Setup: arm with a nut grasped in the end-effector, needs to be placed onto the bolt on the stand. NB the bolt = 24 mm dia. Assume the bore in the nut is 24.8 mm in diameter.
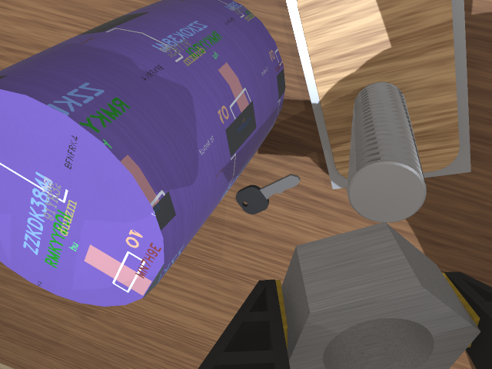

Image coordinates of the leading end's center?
(352, 284)
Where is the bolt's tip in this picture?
(385, 194)
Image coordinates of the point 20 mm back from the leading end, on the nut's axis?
(377, 352)
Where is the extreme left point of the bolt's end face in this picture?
(349, 194)
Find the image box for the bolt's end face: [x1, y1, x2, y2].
[349, 164, 424, 222]
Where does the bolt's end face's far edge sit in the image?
(385, 222)
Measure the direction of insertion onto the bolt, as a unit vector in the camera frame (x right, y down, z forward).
[0.27, -0.53, 0.80]
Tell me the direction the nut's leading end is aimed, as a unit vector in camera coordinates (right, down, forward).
[-0.02, -0.53, 0.85]
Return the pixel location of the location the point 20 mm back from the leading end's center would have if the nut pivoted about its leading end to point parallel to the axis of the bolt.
(350, 350)
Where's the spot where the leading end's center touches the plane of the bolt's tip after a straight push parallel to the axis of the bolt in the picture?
(355, 222)
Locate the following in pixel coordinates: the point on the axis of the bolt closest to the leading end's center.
(390, 256)
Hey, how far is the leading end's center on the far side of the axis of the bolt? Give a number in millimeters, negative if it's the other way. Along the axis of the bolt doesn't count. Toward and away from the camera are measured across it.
11
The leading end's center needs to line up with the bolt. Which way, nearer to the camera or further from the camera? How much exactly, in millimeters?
nearer, 11 mm
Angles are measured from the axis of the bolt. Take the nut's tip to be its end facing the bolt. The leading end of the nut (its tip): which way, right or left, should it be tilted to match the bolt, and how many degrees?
Right, 17°
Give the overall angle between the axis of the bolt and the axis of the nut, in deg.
17 degrees
